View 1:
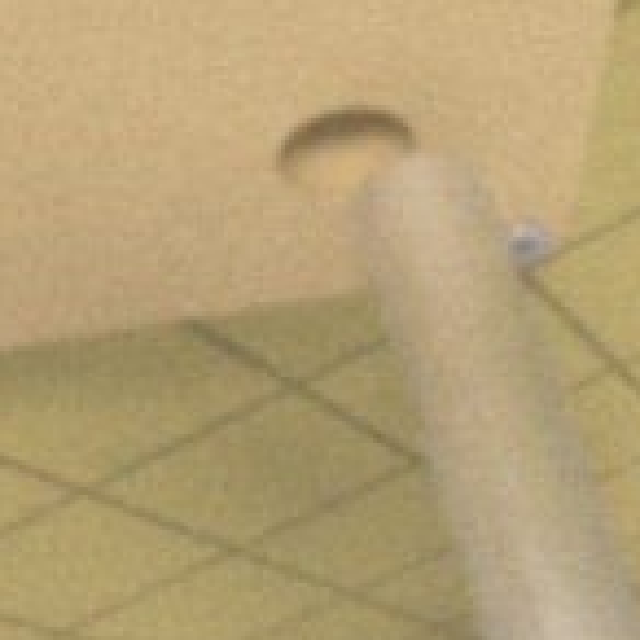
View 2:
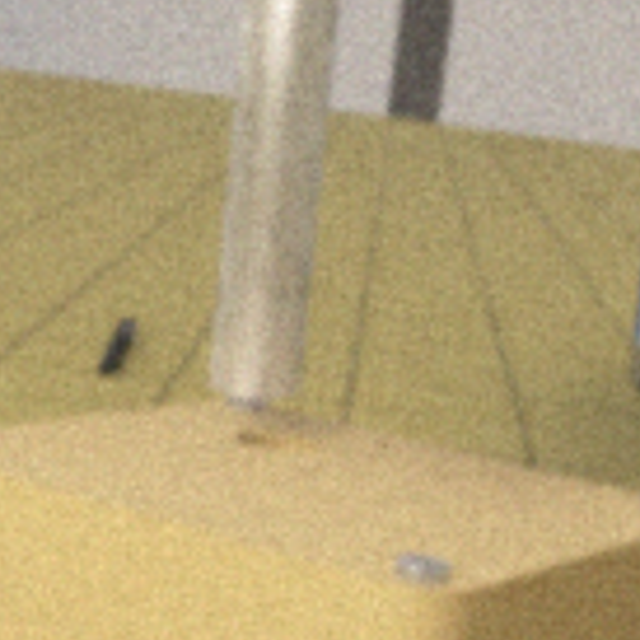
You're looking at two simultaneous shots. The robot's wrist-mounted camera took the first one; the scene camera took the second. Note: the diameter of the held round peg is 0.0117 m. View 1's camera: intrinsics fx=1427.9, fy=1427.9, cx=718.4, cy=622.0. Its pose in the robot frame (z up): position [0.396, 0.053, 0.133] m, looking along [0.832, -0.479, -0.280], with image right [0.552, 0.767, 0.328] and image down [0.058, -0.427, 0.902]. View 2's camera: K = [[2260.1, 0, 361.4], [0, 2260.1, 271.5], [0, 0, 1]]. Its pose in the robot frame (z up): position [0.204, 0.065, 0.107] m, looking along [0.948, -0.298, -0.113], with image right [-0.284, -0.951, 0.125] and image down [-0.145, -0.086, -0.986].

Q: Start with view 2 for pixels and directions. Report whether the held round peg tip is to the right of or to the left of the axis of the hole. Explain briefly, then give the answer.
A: Tip at (254, 387), hole at (281, 442)
Gap along the axis ≈ 6.4 mm
Pushed straight in, it lands at (248, 436)
Its miss has a component of 33.9 px left
Scale that way ≈ 7.81 px/mm
Offset = 33.9 / 7.81 = 4.3 mm
Final answer: left
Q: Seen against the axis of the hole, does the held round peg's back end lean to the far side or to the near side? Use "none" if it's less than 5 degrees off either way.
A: none
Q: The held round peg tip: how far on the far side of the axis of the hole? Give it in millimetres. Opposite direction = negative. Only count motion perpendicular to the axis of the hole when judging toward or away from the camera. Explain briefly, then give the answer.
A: View 2: tip at (254, 387), hole at (281, 442)
View 1: tip at (419, 201), hole at (347, 156)
Let g be the gap along the axis, d the offset away from view 2's camera, and s the offset to the right in view 2
s ≈ -4.3 mm
In view 2 it looks 6.6 mm out along the axis: 0.98 g + 0.19 d = 6.6
In view 1 it looks 4.9 mm out along the axis: 0.79 g + 0.56 d + 0.24 s = 4.9
Solving: g = 6.4 mm, d = 1.5 mm
Final answer: +1.5
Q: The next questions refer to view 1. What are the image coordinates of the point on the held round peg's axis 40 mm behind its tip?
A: (558, 616)
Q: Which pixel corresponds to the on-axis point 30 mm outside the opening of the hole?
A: (442, 459)
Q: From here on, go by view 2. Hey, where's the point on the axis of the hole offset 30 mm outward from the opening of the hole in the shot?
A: (310, 210)
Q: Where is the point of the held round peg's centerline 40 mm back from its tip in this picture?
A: (284, 77)
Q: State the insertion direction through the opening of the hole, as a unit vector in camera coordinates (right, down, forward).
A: [-0.12, 0.99, 0.11]
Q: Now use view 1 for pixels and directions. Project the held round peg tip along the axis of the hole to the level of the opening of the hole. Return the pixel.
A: (399, 141)
